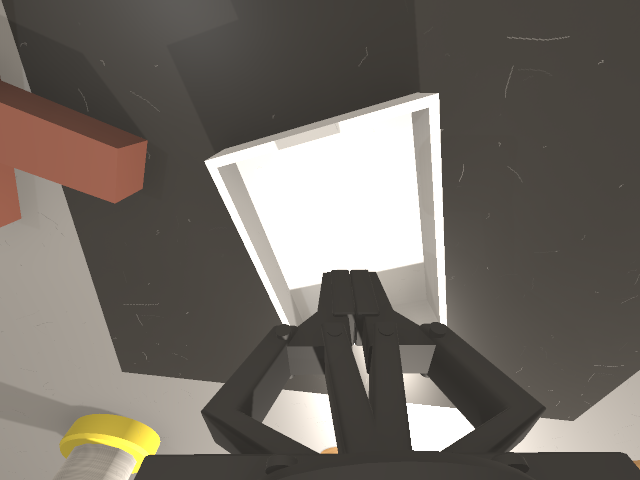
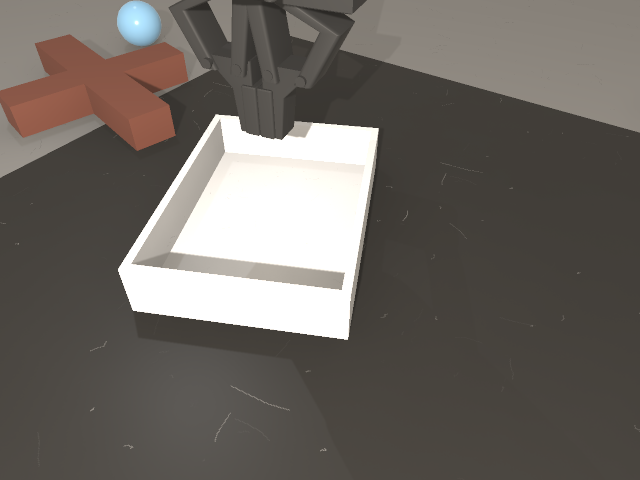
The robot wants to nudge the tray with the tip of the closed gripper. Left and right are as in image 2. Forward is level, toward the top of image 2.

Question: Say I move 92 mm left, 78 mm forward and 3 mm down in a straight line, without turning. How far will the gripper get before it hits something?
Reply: All the way
